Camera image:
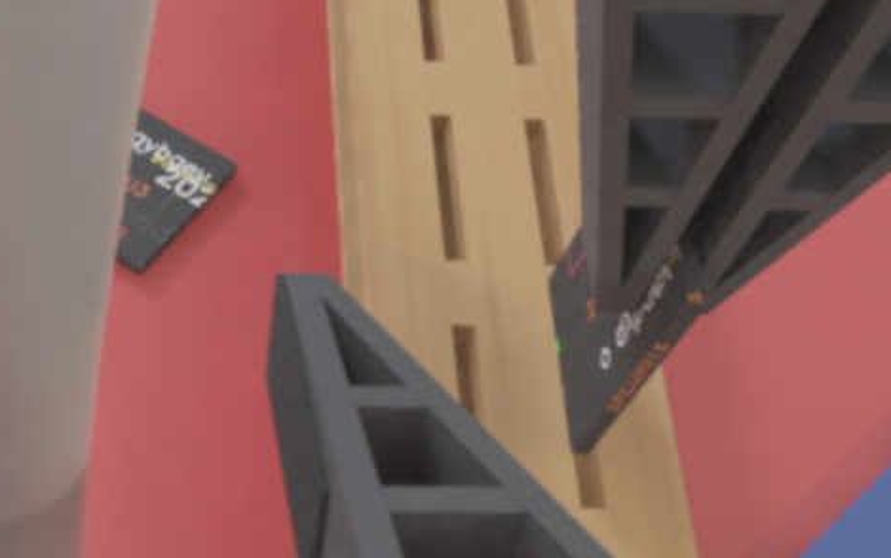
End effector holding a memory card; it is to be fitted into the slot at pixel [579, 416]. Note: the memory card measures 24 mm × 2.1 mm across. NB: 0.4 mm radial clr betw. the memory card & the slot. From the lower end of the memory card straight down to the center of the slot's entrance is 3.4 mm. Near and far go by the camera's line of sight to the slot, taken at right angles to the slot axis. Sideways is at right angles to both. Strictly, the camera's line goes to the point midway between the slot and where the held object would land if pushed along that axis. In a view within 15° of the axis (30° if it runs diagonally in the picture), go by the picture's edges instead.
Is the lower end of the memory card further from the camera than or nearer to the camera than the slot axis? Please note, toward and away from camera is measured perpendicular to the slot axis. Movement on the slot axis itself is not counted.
further
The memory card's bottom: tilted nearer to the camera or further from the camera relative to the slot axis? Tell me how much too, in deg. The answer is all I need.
0.2 degrees further
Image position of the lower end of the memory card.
(566, 365)
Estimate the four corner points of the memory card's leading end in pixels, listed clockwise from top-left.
(546, 281), (563, 282), (587, 455), (569, 454)
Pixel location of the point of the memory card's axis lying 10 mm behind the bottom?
(597, 320)
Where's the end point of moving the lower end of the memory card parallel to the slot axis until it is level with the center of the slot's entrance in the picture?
(557, 380)
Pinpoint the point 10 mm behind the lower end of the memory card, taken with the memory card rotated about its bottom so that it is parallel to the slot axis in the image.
(593, 318)
